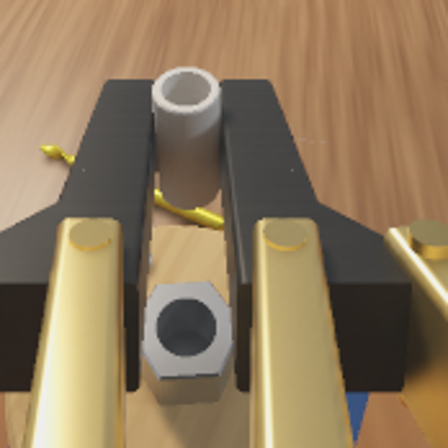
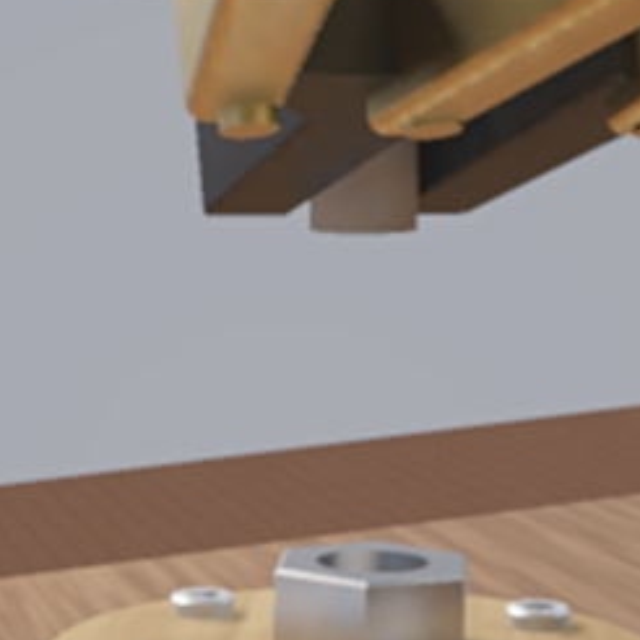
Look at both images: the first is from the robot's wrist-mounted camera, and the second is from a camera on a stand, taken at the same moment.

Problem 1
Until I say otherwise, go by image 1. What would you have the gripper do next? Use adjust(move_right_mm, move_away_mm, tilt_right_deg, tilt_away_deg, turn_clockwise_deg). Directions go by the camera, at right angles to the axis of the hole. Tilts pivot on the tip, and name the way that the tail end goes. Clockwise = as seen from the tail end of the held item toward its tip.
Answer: adjust(-0.6, -5.3, 1, 0, 0)
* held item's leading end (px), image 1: [189, 184]
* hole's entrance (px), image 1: [186, 326]
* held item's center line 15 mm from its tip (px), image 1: [187, 116]
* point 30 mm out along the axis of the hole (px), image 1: [185, 213]
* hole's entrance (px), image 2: [372, 561]
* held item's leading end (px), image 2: [363, 229]
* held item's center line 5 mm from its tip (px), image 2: [363, 175]
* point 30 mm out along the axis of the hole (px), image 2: [380, 238]
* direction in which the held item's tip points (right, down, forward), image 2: [0.01, 0.98, 0.20]
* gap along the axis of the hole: 30.4 mm
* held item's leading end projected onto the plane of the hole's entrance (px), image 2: [356, 550]
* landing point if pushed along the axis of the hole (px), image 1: [189, 298]
